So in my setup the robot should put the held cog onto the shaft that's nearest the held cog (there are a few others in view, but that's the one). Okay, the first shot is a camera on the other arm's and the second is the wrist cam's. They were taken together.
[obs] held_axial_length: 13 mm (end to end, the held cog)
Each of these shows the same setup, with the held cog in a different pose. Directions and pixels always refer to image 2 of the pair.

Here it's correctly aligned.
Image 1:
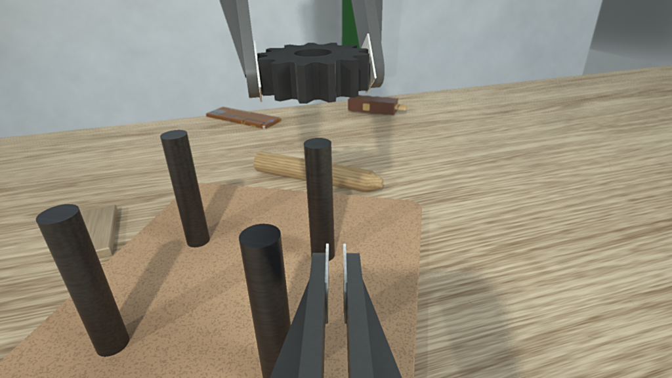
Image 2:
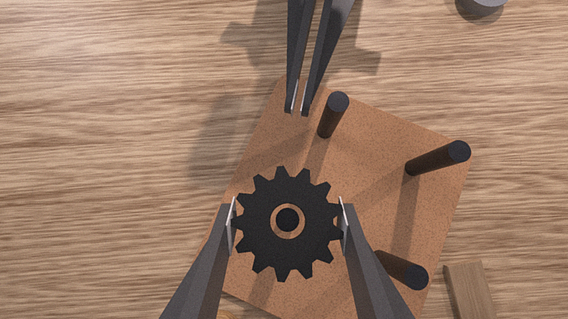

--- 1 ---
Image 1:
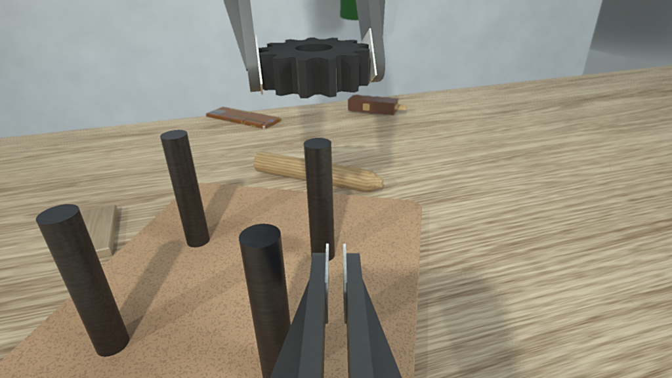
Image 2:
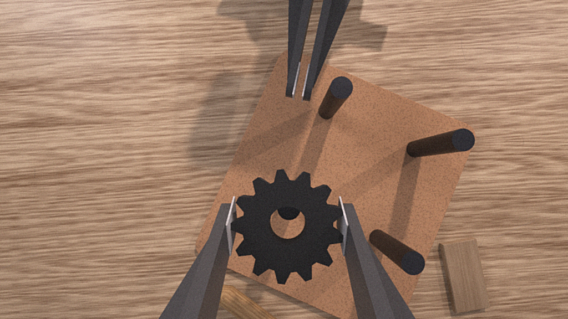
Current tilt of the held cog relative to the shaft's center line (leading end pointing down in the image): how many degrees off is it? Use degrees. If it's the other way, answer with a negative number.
1
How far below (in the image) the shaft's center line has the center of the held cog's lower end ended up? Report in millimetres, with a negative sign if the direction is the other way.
2.5

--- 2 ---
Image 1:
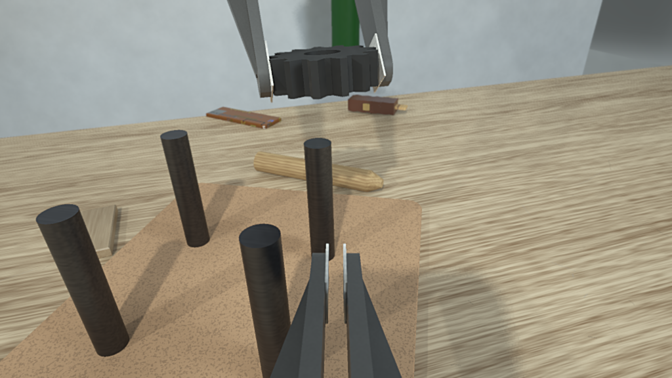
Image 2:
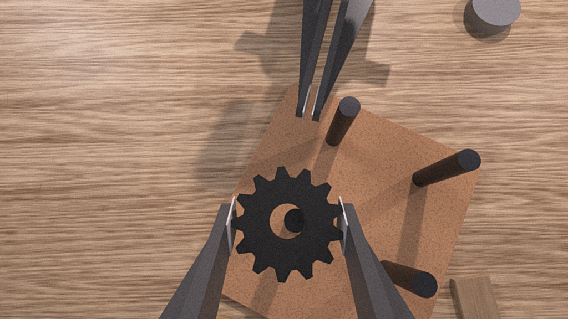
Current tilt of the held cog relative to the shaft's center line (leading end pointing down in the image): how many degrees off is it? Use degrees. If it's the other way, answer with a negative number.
-5
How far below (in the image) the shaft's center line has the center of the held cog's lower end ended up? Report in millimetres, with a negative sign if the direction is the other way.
1.0

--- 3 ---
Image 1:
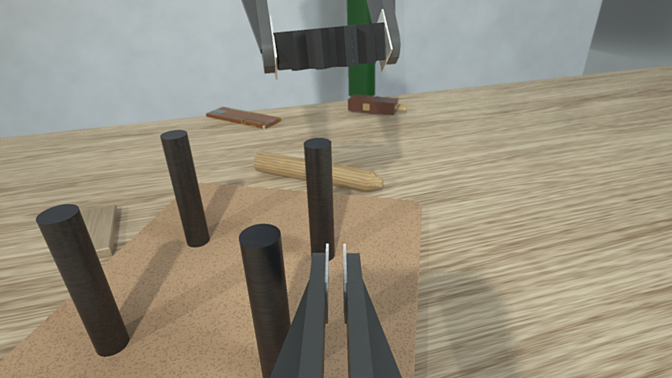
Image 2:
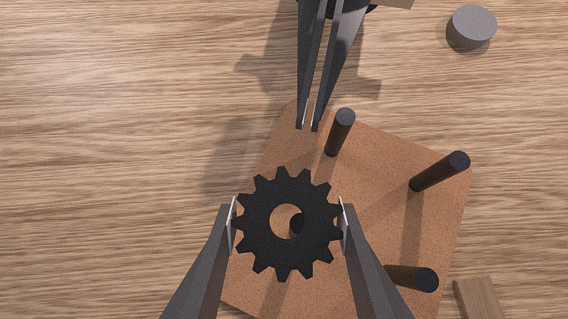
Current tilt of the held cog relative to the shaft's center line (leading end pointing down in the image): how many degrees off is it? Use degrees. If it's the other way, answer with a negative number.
-8
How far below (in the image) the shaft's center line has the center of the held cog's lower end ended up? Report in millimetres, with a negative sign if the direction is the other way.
2.0

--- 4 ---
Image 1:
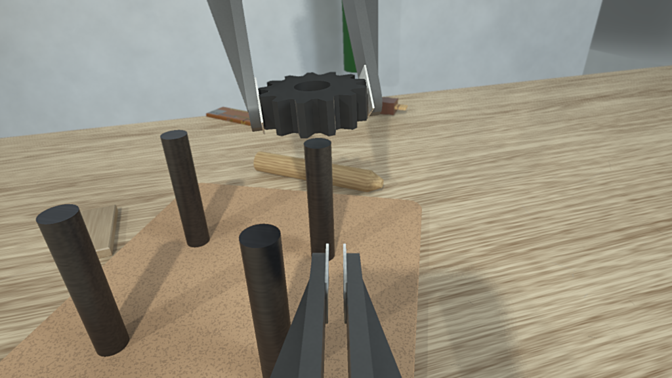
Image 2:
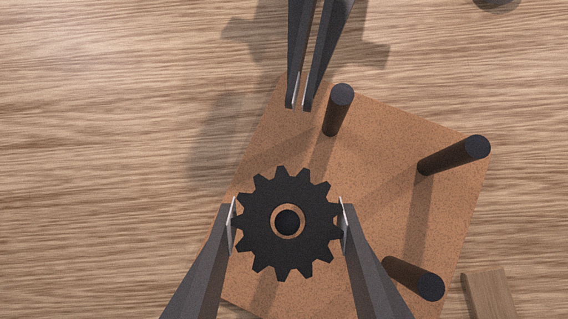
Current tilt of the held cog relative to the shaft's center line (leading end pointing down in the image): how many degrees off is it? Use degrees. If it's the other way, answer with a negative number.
0
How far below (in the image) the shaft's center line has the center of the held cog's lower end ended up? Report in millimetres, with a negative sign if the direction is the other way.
-0.8
